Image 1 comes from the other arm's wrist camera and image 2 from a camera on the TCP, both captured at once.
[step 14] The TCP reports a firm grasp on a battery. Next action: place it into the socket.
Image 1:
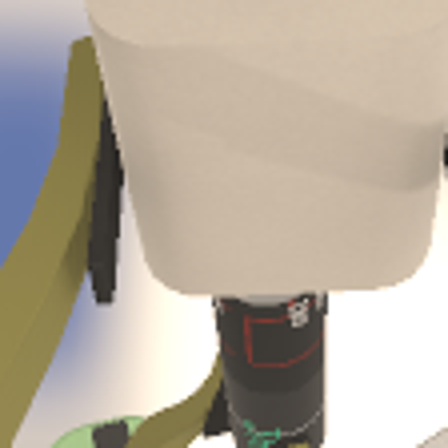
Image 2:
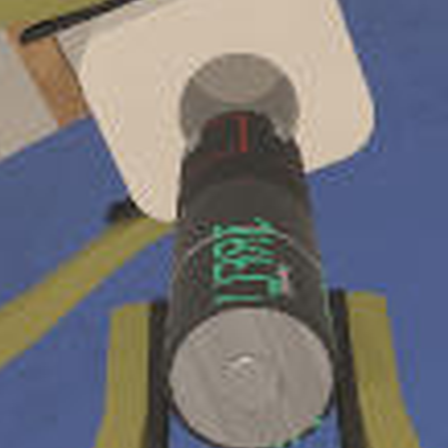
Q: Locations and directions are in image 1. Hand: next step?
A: It's lined up and straight, so slide it straight in.
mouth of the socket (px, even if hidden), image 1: x=256, y=139
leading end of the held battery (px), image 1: x=266, y=255
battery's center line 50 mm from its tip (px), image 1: x=276, y=395
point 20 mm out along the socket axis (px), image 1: x=262, y=221
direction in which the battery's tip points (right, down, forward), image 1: [-0.05, -0.59, -0.80]
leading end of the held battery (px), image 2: x=241, y=170
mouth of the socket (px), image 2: x=238, y=114
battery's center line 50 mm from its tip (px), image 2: x=248, y=317
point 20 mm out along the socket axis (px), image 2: x=240, y=151
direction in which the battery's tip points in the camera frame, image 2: [0.01, -0.50, 0.87]
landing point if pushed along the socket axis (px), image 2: x=239, y=112
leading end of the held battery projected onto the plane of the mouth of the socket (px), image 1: x=258, y=137

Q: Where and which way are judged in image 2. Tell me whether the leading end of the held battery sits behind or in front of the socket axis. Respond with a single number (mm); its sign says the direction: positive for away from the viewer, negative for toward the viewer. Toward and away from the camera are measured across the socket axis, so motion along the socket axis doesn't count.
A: 0
